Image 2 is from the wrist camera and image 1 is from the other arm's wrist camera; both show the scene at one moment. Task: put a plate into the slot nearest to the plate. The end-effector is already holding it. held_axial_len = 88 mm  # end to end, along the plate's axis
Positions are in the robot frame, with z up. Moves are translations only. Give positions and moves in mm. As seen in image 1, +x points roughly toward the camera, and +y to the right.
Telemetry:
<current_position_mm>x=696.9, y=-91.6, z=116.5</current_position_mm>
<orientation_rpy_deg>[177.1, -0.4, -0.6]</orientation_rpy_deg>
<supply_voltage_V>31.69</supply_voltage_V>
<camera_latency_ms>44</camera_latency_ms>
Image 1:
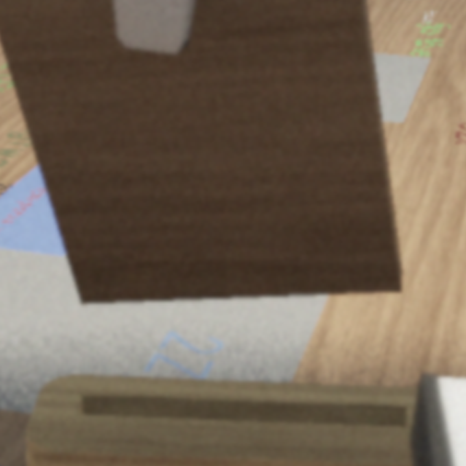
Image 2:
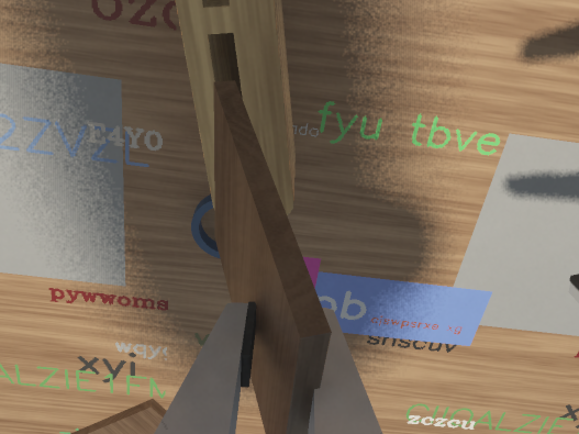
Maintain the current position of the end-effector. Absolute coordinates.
x=696.9, y=-91.6, z=116.5
